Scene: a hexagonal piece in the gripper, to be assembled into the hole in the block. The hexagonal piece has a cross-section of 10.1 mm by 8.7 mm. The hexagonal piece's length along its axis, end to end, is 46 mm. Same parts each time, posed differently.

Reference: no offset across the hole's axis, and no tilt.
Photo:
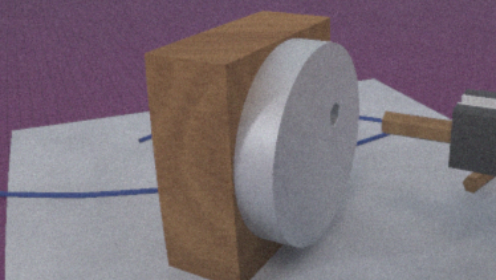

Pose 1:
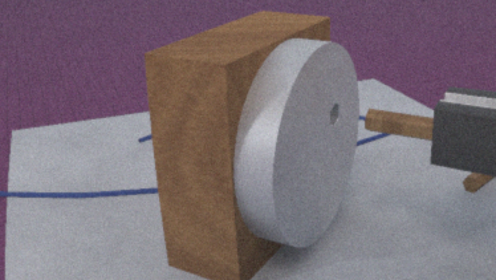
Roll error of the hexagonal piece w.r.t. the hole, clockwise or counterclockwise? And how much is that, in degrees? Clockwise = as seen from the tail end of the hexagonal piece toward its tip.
0°

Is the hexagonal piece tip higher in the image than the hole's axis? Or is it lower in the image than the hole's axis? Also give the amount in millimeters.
0 mm

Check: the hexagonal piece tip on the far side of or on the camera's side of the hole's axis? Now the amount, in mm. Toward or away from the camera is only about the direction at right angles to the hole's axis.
0 mm
